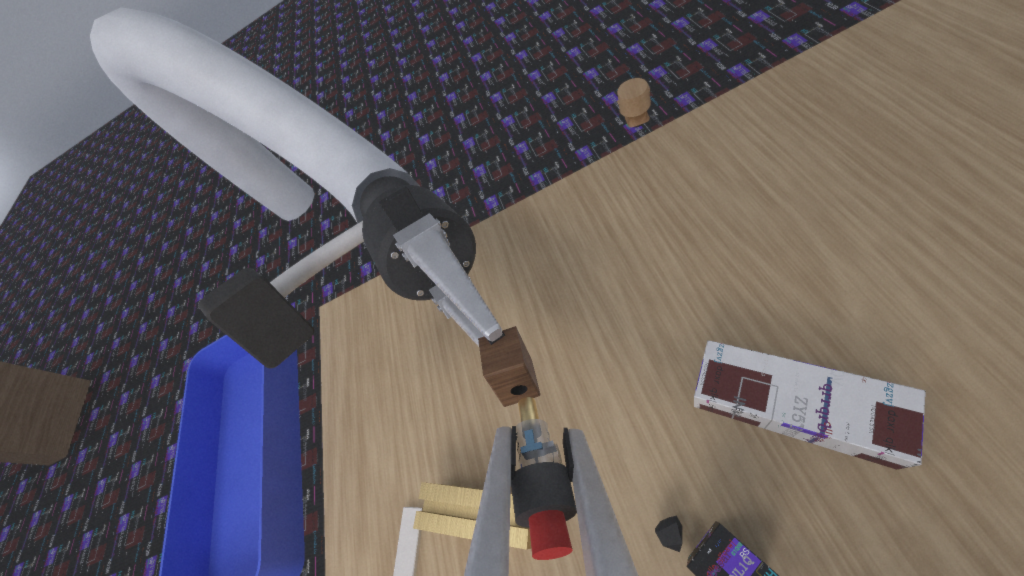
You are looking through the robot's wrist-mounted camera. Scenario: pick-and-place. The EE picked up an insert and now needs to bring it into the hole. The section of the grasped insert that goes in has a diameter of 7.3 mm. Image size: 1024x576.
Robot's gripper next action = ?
Tilt the insert's back end 2° right, pivoting on its tip. Move the insert 0.2 cm left and 0.5 cm farther from the camera. Then slide it straight in.
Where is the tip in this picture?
(526, 401)
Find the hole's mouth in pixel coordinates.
(519, 390)
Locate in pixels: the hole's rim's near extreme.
(517, 385)
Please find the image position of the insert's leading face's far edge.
(527, 406)
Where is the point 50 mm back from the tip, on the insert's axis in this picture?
(550, 539)
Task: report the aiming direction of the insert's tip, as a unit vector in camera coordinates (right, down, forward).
[-0.12, -0.67, 0.73]
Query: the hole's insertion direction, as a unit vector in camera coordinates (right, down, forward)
[-0.16, -0.68, 0.72]
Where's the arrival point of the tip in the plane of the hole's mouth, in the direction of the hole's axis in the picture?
(522, 383)
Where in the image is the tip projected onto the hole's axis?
(522, 408)
